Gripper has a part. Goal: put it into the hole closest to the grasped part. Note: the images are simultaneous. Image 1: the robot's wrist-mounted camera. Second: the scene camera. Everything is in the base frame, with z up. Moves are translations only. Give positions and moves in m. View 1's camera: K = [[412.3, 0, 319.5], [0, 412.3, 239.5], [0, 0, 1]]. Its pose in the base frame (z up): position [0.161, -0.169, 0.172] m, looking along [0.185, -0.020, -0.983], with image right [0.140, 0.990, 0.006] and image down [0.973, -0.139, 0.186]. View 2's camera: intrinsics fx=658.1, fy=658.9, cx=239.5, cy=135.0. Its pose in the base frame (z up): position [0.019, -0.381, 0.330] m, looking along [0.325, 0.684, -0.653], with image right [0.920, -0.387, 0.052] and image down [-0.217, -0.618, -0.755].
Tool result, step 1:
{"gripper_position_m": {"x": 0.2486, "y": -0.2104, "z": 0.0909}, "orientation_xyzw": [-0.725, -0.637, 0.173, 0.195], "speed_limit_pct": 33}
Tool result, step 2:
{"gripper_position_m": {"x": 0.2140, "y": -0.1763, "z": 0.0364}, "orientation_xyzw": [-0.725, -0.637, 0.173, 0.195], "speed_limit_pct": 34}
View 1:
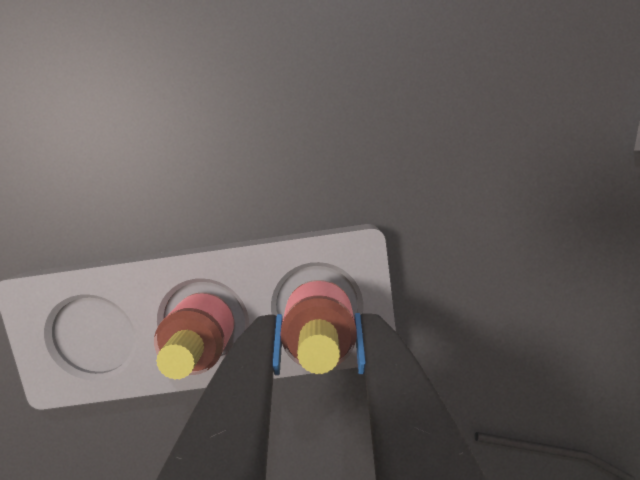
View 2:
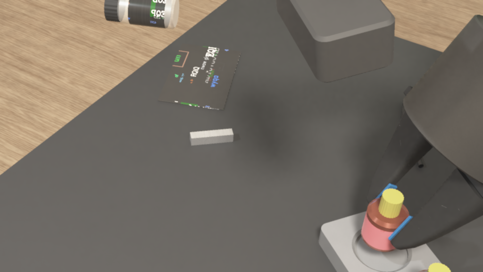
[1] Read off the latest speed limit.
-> 34%
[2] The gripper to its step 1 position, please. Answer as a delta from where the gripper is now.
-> {"x": 0.0346, "y": -0.0341, "z": 0.0545}
